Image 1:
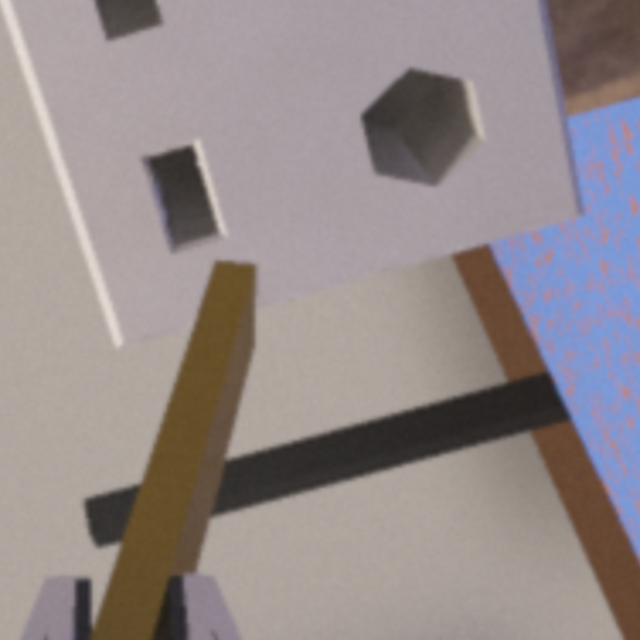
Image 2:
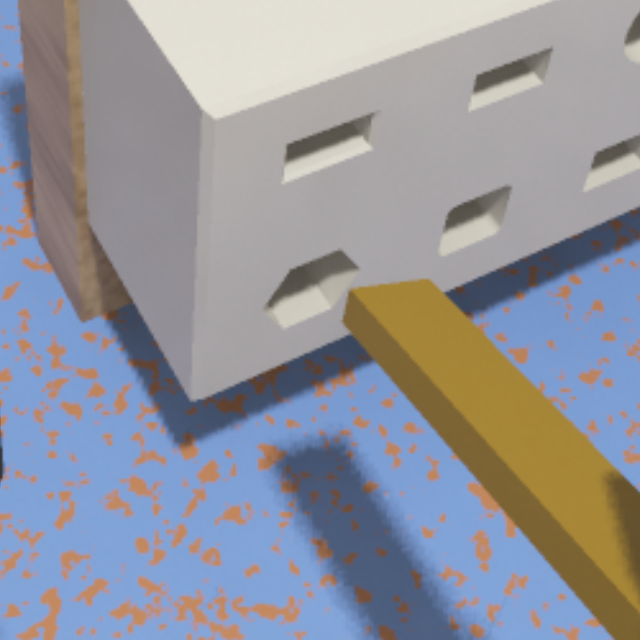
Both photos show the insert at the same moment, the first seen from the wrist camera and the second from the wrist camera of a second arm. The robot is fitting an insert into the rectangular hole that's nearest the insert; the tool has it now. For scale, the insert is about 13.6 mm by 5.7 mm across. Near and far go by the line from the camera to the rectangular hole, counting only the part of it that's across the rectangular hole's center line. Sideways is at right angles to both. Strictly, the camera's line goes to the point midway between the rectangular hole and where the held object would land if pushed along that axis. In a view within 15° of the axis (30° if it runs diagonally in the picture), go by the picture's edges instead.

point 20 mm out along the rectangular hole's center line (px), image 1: (197, 249)

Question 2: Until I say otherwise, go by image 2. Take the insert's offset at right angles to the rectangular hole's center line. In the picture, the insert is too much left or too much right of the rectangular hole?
Too much left

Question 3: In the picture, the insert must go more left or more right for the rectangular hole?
More right
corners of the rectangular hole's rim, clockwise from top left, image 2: (289, 146), (375, 114), (370, 146), (286, 178)
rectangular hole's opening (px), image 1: (184, 197)
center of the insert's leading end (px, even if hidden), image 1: (235, 302)
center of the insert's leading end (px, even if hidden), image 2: (384, 298)
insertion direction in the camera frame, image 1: [-0.03, -0.38, 0.92]
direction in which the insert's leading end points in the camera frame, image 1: [0.24, -0.49, 0.84]

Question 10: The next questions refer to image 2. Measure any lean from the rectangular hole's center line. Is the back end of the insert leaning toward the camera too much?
Yes

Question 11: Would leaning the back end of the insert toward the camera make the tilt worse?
Yes
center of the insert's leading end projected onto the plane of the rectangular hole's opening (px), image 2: (294, 172)
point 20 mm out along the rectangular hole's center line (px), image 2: (399, 237)

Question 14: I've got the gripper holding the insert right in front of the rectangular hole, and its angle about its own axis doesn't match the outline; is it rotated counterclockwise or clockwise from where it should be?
It's rotated 16° clockwise from where it should be.

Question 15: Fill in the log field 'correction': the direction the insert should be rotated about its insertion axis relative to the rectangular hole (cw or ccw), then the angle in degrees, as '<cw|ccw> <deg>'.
ccw 16
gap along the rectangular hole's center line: 0.027 m
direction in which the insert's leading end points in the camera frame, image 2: [-0.46, -0.41, 0.79]
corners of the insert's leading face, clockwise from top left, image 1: (219, 261), (253, 264), (251, 342), (218, 339)
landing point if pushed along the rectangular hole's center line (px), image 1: (214, 229)
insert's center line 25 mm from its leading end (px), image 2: (479, 401)
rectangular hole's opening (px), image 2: (331, 146)

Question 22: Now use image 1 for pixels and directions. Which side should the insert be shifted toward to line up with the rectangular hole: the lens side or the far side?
the lens side
